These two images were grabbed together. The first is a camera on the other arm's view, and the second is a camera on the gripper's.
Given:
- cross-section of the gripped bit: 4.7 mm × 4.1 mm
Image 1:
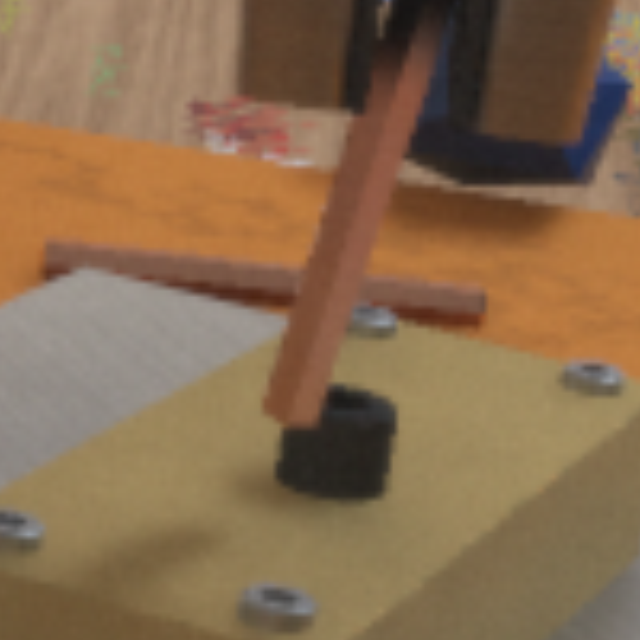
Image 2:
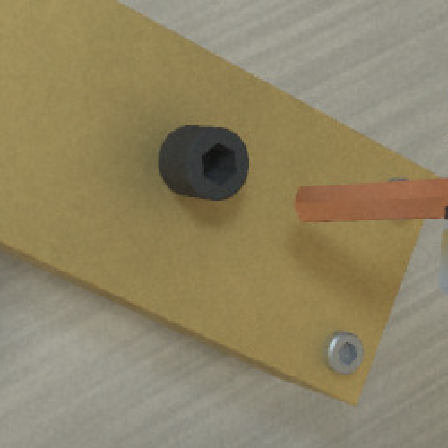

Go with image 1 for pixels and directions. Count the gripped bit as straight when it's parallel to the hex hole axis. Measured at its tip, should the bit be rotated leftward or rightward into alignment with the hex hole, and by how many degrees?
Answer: Rightward, 8°

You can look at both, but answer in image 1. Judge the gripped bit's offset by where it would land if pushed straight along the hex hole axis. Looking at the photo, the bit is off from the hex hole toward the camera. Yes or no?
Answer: Yes

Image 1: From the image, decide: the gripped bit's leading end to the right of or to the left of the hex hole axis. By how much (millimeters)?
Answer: Left, 3.9 mm

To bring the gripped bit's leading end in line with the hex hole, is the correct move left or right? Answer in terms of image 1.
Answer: Right

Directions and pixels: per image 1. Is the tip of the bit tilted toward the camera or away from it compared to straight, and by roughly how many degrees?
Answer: Away from the camera, 17°

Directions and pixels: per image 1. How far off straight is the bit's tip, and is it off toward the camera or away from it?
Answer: 17°, away from the camera

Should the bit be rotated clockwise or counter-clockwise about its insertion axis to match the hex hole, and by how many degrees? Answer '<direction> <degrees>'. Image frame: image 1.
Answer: clockwise 20

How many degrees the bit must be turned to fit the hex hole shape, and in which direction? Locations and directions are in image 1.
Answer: 20° clockwise

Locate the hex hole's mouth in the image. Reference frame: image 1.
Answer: [342, 400]

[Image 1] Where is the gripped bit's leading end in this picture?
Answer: [288, 412]

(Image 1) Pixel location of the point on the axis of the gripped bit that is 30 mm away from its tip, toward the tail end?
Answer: [397, 76]

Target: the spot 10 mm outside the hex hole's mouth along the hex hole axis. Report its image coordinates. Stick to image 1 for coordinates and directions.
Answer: [361, 276]

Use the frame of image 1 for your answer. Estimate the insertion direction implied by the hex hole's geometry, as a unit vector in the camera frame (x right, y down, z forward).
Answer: [-0.13, 0.96, 0.26]

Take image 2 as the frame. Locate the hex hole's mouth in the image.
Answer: [219, 164]

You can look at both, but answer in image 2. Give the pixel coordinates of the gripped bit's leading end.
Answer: [304, 204]

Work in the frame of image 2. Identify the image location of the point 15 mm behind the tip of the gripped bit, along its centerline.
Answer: [417, 199]

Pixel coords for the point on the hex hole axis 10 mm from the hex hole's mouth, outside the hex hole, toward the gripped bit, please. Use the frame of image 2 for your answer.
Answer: [269, 169]

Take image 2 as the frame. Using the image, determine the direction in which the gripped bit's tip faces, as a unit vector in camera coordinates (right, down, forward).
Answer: [-0.61, 0.12, 0.79]

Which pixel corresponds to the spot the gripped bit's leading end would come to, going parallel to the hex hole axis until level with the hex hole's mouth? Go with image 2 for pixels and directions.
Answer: [294, 203]

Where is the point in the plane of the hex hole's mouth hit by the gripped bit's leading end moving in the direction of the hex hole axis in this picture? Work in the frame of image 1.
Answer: [285, 435]

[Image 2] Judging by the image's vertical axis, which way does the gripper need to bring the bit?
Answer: Up

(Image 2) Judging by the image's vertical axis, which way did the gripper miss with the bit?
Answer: Down
